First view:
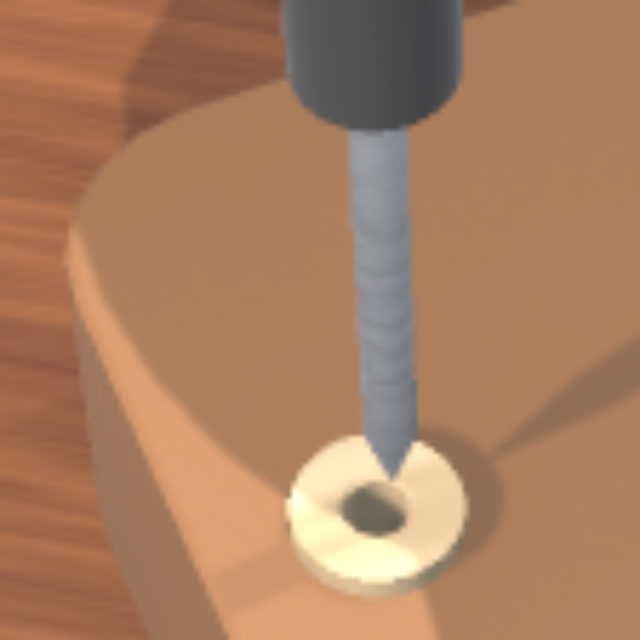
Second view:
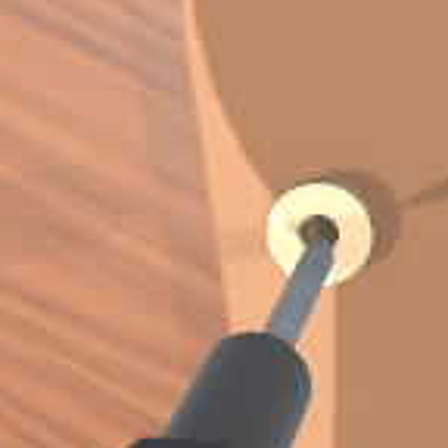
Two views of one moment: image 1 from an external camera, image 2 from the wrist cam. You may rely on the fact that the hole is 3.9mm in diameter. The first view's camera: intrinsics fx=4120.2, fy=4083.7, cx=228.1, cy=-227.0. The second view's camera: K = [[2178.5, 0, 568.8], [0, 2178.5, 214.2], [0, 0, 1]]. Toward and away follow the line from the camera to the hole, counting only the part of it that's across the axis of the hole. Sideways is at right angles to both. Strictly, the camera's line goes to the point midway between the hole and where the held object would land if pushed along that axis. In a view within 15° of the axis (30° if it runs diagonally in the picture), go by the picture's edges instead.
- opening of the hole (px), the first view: x=377, y=506
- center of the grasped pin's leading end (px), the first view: x=392, y=476
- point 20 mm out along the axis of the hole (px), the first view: x=367, y=309
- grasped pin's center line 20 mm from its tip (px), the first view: x=383, y=276
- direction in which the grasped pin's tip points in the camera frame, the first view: [0.05, 0.70, 0.72]
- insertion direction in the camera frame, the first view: [0.05, 0.70, 0.72]
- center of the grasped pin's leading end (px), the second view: x=325, y=242
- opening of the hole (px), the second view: x=319, y=234
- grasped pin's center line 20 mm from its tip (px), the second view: x=292, y=309
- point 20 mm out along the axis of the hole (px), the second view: x=286, y=299
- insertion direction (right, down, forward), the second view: [0.04, -0.29, 0.96]
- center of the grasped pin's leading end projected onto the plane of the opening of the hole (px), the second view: x=329, y=234
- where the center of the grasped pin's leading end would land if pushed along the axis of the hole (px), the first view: x=393, y=501

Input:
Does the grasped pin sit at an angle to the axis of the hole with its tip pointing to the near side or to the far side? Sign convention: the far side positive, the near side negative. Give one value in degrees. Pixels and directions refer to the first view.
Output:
0.0

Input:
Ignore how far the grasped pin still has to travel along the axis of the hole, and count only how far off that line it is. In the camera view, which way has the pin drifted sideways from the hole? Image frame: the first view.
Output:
To the right

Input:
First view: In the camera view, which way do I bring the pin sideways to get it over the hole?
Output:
To the left
